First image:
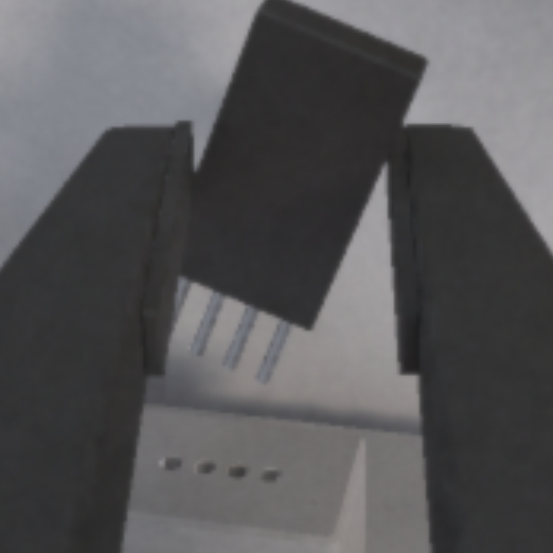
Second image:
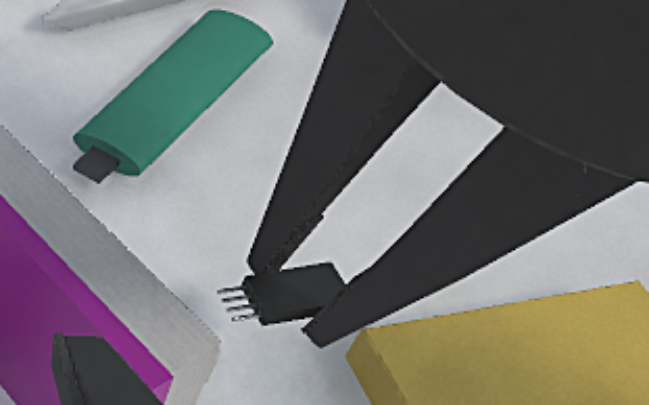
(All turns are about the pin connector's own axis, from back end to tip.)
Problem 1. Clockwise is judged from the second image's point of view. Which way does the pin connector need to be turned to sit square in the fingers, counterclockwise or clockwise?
clockwise
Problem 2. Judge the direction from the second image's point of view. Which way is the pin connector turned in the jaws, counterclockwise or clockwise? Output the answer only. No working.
counterclockwise
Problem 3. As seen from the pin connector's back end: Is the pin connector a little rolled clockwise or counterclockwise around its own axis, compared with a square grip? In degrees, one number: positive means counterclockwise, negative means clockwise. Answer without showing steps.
-12
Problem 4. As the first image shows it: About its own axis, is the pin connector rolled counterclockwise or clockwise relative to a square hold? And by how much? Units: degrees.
12 degrees clockwise
